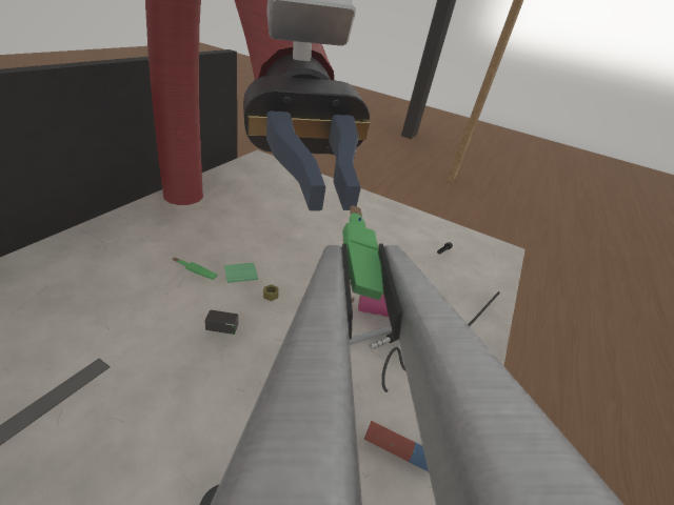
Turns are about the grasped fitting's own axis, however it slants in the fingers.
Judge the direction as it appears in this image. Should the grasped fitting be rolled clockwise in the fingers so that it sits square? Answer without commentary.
no

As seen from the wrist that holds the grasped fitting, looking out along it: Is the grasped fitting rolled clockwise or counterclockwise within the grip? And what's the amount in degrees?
clockwise, 20°

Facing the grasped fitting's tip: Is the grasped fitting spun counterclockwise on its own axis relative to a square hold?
yes
